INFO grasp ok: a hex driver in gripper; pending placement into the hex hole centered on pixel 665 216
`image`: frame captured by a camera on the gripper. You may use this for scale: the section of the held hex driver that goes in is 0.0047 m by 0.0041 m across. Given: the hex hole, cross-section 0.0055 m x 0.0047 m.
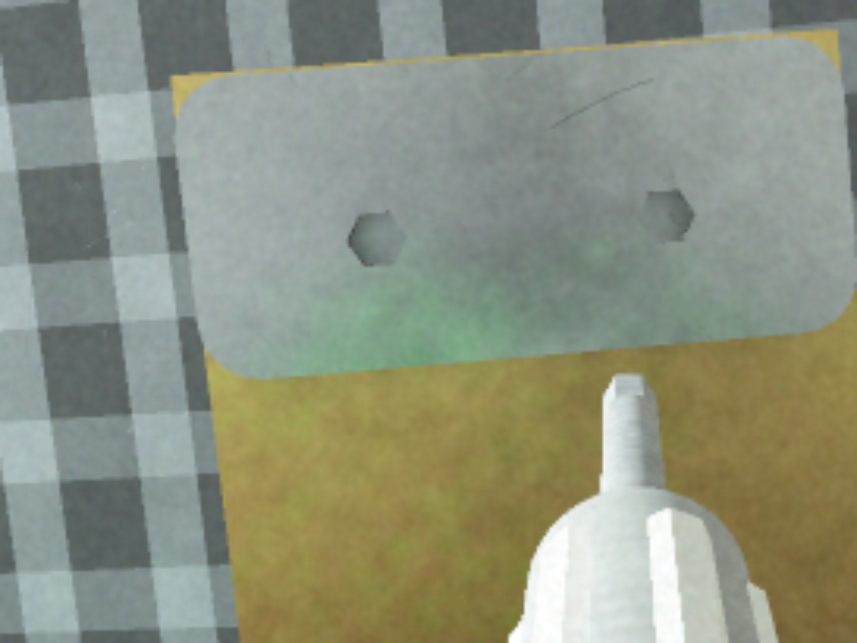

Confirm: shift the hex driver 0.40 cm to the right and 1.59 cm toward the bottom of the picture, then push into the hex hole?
No. That move goes the wrong way. Tilt the hex driver's back end 7 degrees toward the top of the picture, pivoting on its leading end. Roll it 2 degrees anticlockwise, as seen from its back end. Move the hex driver 0.40 cm to the right and 1.59 cm toward the top of the picture. Then slide it straight in.
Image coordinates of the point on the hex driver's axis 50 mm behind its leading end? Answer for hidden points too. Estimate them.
[637, 553]
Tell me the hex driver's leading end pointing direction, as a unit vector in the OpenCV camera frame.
[-0.08, -0.27, 0.96]
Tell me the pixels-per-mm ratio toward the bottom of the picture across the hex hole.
10.8
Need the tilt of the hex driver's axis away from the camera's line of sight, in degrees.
12 degrees
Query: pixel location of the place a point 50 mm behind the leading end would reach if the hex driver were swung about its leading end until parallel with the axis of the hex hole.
[661, 458]
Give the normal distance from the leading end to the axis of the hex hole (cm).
1.64 cm
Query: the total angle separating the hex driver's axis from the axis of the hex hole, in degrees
8 degrees
